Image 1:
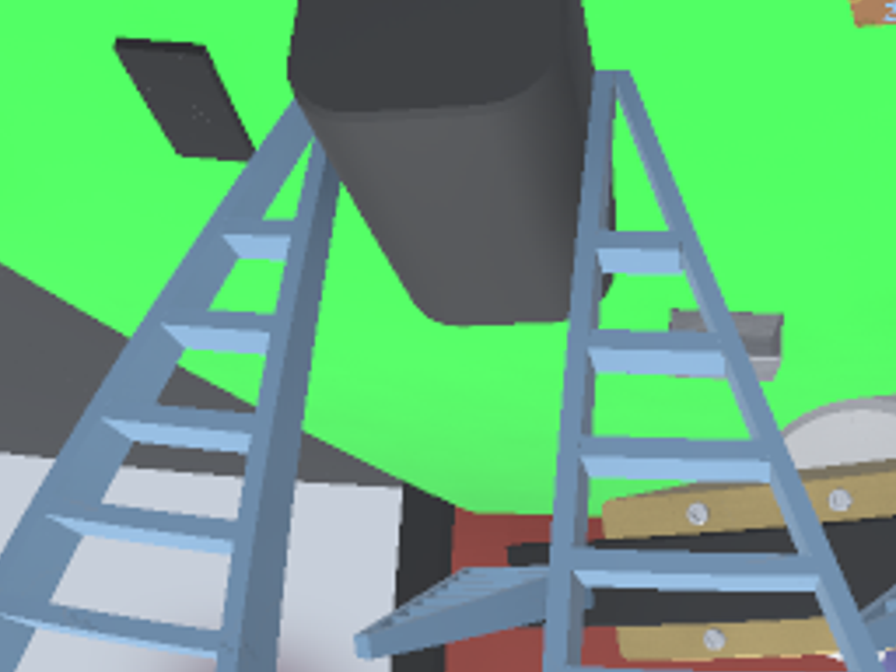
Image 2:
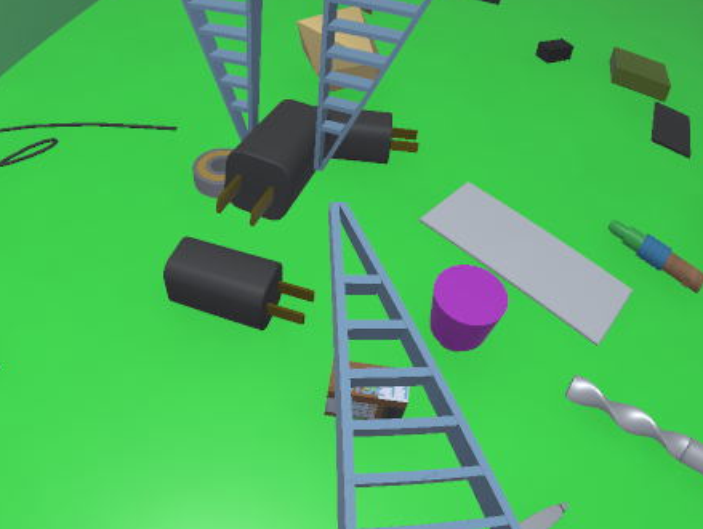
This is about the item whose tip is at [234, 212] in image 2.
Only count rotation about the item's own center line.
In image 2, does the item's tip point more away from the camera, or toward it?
toward
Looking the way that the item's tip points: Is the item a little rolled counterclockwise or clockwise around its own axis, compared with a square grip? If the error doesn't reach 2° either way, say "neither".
counterclockwise
